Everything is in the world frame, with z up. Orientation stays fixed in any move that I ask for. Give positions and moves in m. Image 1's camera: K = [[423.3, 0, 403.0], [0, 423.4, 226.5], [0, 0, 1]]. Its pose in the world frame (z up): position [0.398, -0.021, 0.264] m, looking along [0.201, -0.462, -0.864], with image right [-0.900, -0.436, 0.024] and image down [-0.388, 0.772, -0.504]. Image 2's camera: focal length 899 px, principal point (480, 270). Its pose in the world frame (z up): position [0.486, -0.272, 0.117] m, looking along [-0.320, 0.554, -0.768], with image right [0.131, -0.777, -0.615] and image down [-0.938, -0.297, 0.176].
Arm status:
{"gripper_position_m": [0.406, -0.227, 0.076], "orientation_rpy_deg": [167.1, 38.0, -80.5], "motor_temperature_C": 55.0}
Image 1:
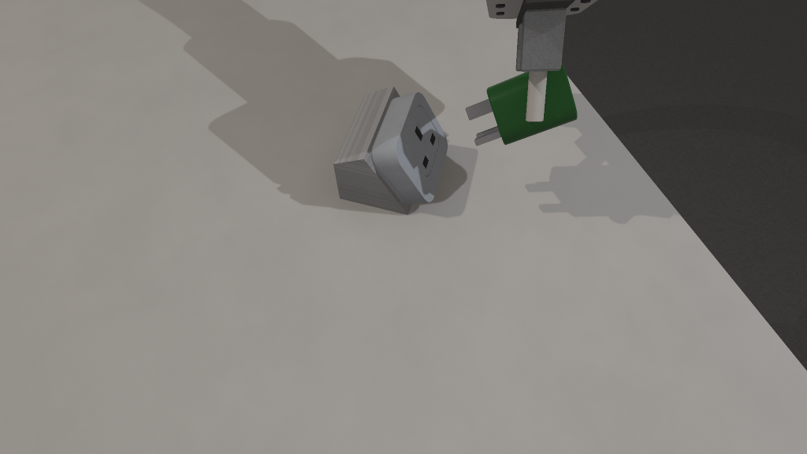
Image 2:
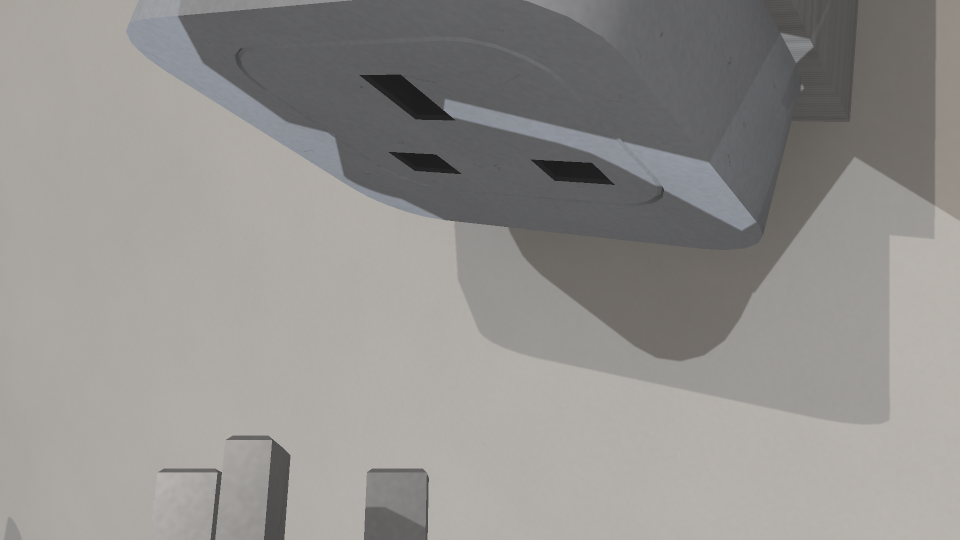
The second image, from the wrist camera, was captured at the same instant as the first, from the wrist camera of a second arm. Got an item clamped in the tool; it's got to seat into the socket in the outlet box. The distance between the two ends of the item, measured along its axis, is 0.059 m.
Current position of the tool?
[0.406, -0.227, 0.076]
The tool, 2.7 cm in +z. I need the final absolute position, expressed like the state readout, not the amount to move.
[0.406, -0.227, 0.103]
